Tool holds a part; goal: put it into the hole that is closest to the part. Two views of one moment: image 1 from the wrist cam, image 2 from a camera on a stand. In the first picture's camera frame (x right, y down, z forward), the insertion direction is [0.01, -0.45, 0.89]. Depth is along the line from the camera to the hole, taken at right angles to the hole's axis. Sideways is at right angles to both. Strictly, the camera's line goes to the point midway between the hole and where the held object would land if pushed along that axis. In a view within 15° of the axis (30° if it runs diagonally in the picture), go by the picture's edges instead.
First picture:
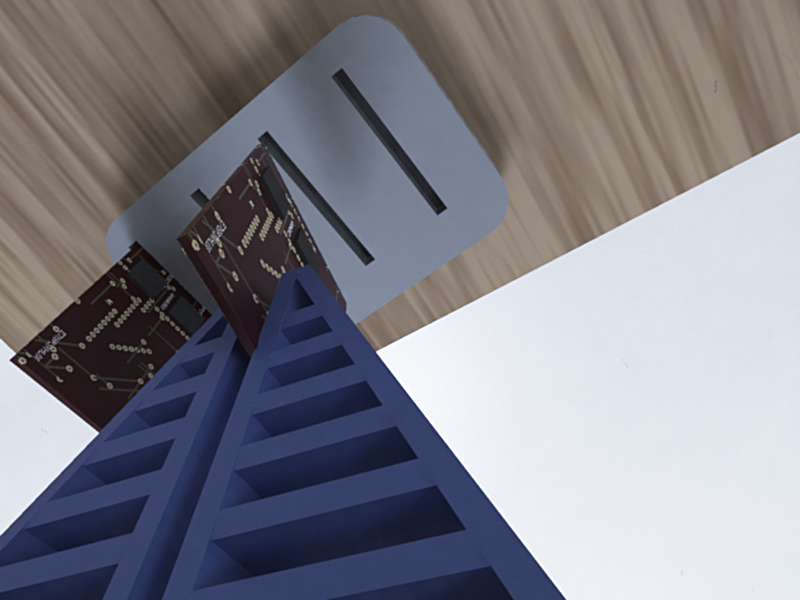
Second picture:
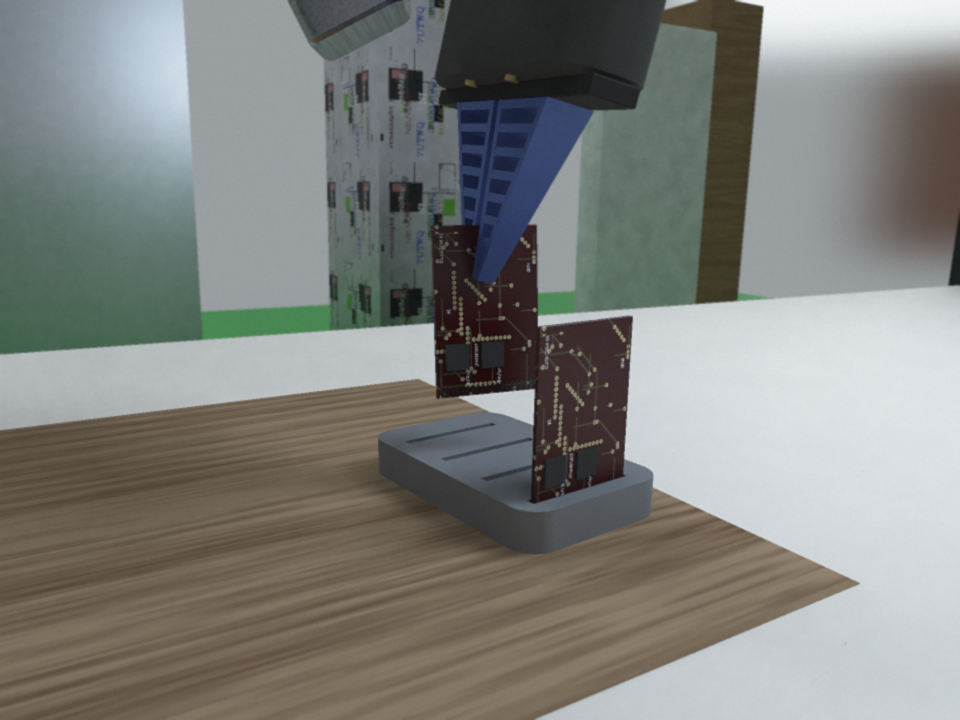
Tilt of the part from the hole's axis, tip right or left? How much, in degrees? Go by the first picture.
left, 3 deg
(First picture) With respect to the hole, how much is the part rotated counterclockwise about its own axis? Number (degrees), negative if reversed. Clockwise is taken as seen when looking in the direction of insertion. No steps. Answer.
-14
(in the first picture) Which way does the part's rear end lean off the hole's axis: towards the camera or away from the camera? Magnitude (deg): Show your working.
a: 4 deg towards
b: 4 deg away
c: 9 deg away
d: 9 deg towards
Tip at [304, 228]
20 mm back along its center line: [296, 259]
If it were straight, that would be at [288, 263]
The difference has a component of 6.4 px towards the camera
At about 4.58 px/mm, that's 6.4 / 4.58 = 1.4 mm
Its rear end leans asin(1.4 / 20) = 4° that way, so its tip points away from the camera
Answer: a
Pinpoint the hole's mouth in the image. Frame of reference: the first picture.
[319, 202]
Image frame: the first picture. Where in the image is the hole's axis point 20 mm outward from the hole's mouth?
[307, 228]
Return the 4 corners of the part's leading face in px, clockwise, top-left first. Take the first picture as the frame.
[257, 145], [264, 142], [346, 301], [340, 304]
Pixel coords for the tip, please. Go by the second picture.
[488, 393]
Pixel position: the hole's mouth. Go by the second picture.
[489, 448]
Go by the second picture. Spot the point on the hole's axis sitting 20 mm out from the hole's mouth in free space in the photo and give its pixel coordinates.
[490, 397]
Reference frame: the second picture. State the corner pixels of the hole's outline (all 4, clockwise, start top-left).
[440, 458], [529, 437], [534, 439], [445, 460]
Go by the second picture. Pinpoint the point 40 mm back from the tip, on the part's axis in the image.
[486, 286]
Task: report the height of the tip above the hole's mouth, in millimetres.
21.8 mm
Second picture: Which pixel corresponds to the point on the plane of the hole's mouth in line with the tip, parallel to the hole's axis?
[487, 448]
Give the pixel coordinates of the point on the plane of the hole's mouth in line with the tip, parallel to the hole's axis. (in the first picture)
[317, 199]
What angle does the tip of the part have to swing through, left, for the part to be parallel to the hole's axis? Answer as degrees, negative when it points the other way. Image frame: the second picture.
2
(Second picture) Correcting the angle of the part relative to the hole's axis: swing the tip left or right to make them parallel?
left
